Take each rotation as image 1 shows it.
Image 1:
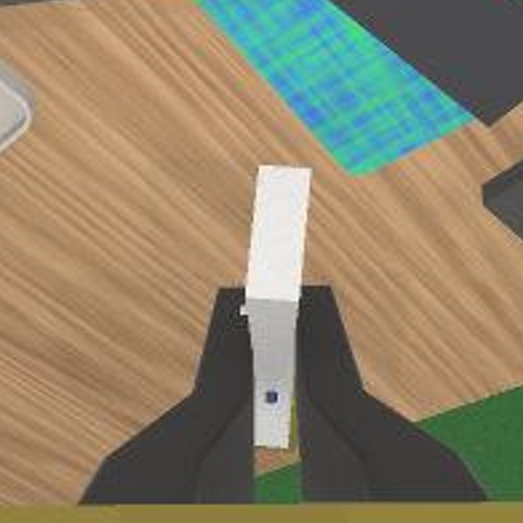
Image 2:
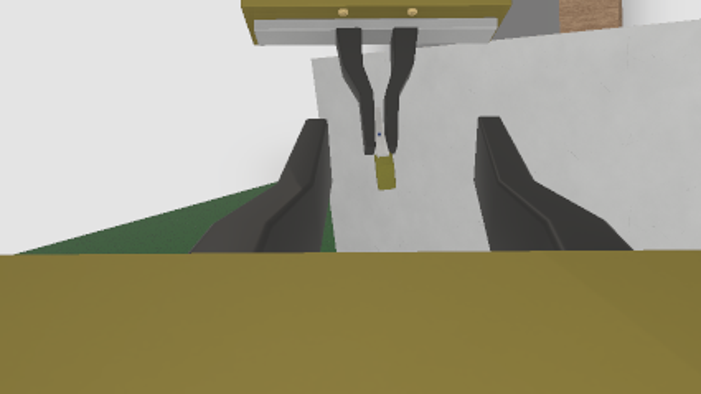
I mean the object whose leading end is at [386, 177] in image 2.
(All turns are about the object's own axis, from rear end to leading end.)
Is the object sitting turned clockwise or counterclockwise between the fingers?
clockwise
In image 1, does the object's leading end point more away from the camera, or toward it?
away
